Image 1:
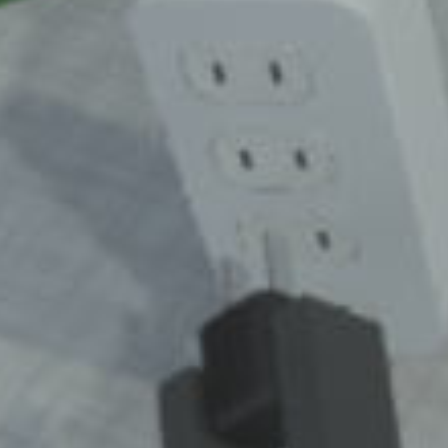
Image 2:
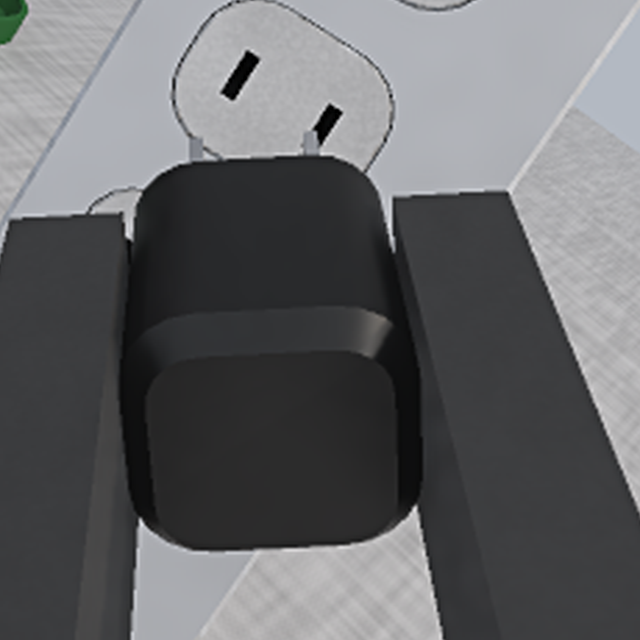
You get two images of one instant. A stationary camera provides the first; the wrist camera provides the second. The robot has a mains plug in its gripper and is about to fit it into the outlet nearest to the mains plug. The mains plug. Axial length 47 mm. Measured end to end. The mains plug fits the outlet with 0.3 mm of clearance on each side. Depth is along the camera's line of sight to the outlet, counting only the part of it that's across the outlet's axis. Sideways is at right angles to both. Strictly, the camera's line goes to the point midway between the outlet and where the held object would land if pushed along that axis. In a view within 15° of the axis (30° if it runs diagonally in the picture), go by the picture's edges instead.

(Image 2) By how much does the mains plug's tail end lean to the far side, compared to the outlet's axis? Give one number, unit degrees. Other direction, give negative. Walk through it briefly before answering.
Leading end at x=254, y=158
30 mm back along its center line: x=264, y=321
If it were straight, that would be at x=207, y=254
The difference has a component of 38.5 px to the far side
At about 10.38 px/mm, that's 38.5 / 10.38 = 3.7 mm
Its tail end leans asin(3.7 / 30) = 7° that way, so its leading end points to the near side
Answer: 7
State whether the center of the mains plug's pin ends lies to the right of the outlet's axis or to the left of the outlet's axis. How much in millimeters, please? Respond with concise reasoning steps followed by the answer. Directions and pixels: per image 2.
Leading end at x=254, y=158, outlet at x=281, y=102
Gap along the axis ≈ 25.2 mm
Pushed straight in, it lands at x=281, y=102
Its miss has a component of 0.0 px right
Scale that way ≈ 7.69 px/mm
Offset = 0.0 / 7.69 = 0.0 mm
Answer: 0.0 mm
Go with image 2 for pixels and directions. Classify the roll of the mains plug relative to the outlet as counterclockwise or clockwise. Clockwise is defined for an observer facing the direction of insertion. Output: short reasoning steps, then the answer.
Across its leading end, its midline runs from x=191, y=161 to x=317, y=154
Matched to the outlet, that would run from x=199, y=129 to x=307, y=186
So it's rolled about 34° counterclockwise
Answer: counterclockwise
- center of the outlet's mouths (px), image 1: x=273, y=160
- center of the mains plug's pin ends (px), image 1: x=254, y=247
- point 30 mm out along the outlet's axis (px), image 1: x=250, y=264
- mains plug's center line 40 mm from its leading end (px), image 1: x=273, y=401
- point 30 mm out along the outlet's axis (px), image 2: x=247, y=171
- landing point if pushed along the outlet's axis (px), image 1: x=273, y=160
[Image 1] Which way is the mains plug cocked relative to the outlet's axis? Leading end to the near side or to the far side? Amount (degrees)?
near side, 1°
